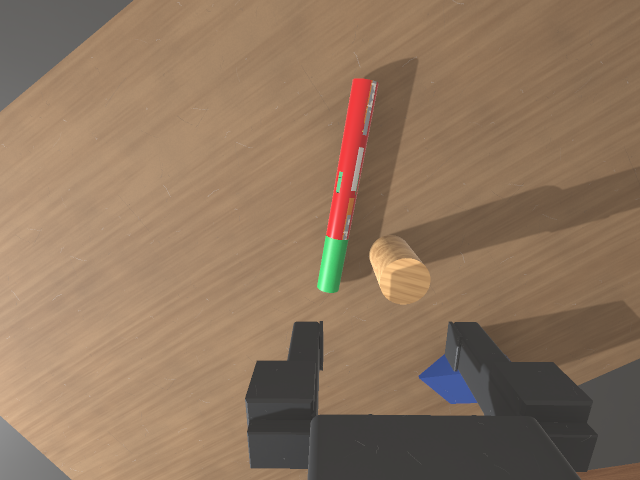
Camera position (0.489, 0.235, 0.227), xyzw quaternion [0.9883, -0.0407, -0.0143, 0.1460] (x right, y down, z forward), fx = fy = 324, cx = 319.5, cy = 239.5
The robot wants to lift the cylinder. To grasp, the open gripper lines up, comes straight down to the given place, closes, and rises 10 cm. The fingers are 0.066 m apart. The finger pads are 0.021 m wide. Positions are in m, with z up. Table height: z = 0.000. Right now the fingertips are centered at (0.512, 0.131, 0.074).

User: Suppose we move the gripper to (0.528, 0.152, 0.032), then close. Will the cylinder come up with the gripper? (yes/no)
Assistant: yes

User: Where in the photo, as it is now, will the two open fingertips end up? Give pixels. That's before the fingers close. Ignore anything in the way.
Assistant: (345, 270) and (448, 270)

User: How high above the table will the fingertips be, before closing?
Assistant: 0.032 m
